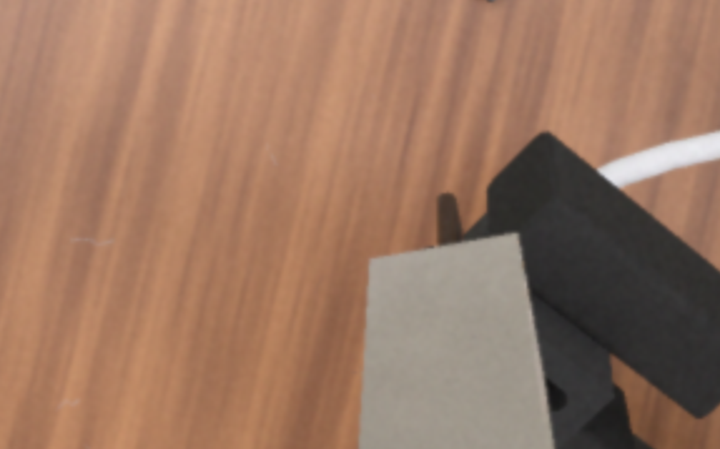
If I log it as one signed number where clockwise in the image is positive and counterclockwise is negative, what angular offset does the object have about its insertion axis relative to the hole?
38°

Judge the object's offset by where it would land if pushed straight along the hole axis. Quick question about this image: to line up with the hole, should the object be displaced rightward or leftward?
It should be displaced rightward.

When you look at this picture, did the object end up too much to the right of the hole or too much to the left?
left

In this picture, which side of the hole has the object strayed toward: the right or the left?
It has strayed toward the left.

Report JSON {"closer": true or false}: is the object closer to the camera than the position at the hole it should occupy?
{"closer": true}

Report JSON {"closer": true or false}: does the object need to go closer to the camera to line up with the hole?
{"closer": false}

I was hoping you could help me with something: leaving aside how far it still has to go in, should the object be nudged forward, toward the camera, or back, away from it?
back

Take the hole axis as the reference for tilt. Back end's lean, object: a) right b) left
a

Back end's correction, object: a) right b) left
b

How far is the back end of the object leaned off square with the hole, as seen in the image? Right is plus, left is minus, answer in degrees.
4°
